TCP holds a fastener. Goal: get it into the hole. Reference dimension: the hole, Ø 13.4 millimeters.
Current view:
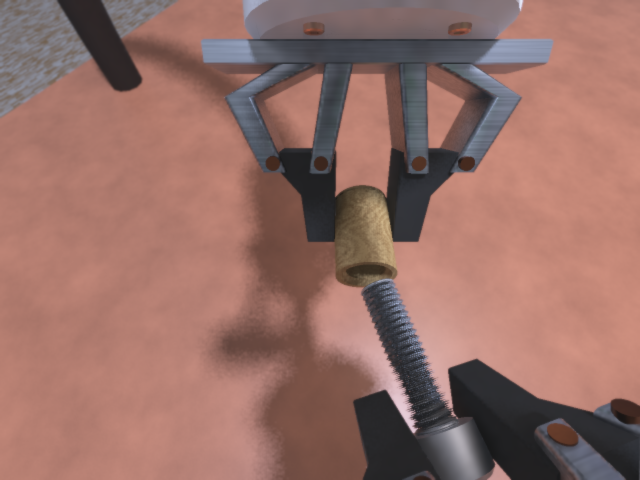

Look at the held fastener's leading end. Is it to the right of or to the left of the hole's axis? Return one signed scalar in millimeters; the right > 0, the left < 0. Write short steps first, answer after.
Leading end at (376, 286), hole at (366, 275)
Gap along the axis ≈ 3.6 mm
Pushed straight in, it lands at (375, 276)
Its miss has a component of 9.5 px to the right
Scale that way ≈ 3.01 px/mm
Offset = 9.5 / 3.01 = 3.2 mm
Final answer: 3.2
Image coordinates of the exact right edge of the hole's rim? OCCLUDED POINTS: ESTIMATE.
(386, 274)
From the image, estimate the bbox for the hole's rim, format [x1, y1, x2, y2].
[346, 267, 386, 283]
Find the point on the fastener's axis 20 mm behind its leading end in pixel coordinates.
(402, 347)
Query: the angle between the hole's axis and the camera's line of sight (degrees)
66
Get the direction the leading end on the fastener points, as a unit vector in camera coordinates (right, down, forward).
[-0.28, -0.81, 0.51]
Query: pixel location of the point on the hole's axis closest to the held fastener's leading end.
(367, 285)
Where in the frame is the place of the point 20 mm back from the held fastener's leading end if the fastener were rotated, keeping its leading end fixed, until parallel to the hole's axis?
(384, 350)
